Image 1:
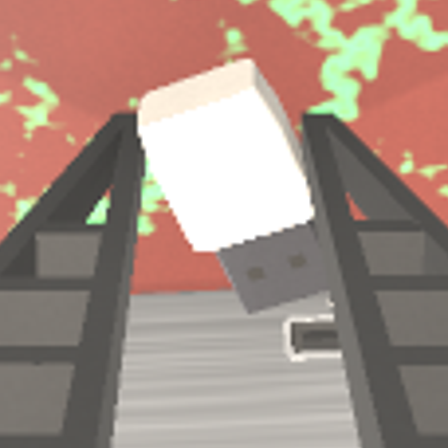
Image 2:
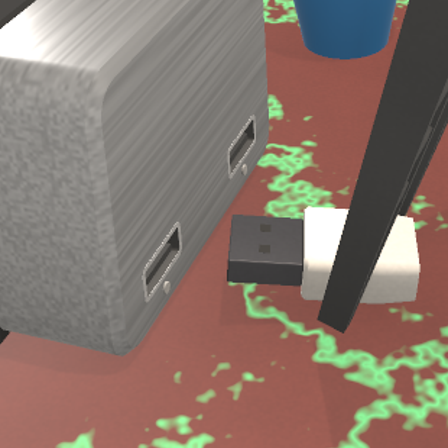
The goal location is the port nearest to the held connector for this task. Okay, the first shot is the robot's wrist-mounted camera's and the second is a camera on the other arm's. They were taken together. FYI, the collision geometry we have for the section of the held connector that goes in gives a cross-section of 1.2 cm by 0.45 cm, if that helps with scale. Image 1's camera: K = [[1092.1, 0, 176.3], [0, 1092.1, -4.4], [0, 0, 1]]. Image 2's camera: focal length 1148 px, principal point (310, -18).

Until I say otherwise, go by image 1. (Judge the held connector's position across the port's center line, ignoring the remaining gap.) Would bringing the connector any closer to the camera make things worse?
Yes

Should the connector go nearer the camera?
No

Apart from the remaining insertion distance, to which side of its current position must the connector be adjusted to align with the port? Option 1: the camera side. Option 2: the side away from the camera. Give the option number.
2

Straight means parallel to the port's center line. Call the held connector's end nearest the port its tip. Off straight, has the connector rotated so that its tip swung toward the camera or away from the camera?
Toward the camera

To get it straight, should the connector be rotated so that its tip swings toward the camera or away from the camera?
Away from the camera

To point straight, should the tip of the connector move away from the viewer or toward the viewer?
away

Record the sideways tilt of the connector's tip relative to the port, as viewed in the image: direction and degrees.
Right, 19°

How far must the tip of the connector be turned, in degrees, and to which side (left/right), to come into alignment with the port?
19 degrees, left

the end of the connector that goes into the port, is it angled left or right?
right

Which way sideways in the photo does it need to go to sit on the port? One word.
right

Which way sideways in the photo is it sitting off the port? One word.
left
